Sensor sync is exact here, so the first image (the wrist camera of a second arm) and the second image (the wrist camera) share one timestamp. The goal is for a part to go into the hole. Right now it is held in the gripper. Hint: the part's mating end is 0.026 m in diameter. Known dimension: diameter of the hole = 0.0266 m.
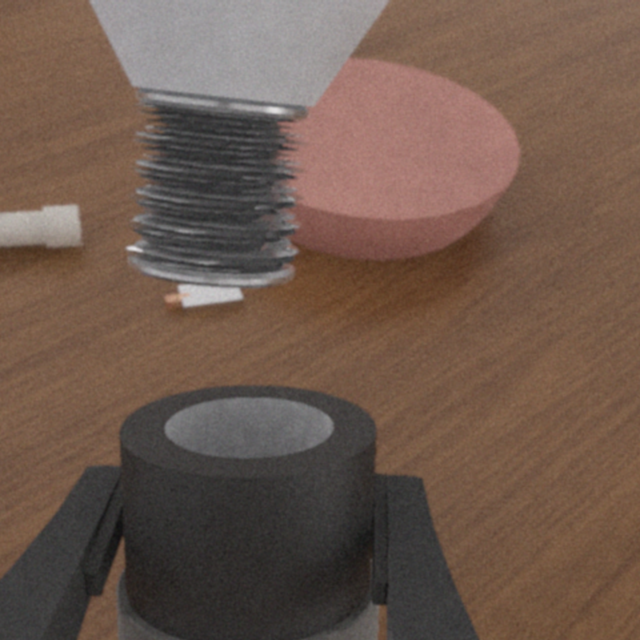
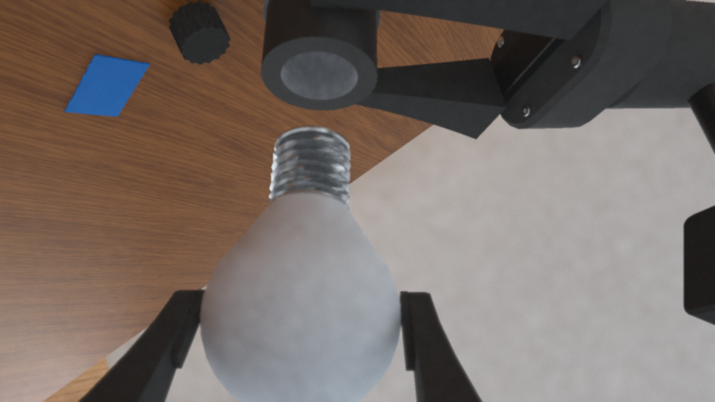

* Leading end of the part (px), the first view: (212, 271)
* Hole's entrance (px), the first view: (250, 425)
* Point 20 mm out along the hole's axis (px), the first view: (250, 303)
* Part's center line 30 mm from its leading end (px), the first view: (226, 68)
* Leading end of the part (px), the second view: (312, 146)
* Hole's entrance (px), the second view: (319, 77)
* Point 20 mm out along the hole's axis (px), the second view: (317, 125)
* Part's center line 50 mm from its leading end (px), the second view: (304, 286)
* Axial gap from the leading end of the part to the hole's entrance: 24.8 mm
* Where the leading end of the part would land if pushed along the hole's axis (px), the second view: (315, 86)
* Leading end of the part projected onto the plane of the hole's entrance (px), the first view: (214, 424)
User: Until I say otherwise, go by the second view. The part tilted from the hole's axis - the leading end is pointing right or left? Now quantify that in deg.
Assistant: Right, 1°
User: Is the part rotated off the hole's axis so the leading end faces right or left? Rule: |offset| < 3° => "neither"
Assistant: neither
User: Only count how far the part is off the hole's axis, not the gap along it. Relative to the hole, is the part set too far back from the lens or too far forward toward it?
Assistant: Too far back from the lens, 5.6 mm.
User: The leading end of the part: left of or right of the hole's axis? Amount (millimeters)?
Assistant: Left, 1.2 mm
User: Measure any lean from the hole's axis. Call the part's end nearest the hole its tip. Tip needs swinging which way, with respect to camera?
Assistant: Toward the camera.
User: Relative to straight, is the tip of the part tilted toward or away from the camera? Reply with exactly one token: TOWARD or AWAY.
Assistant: AWAY
